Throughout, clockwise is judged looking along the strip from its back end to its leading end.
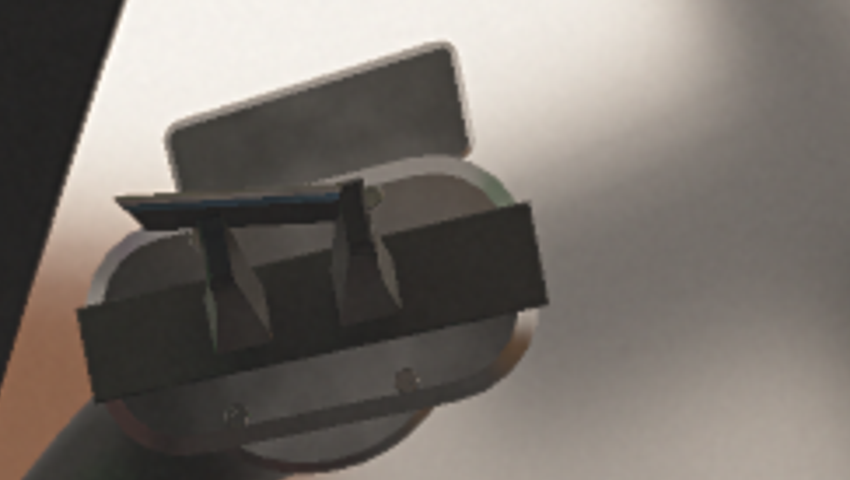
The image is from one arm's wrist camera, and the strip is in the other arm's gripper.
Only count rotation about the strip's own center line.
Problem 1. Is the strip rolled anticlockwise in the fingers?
Yes
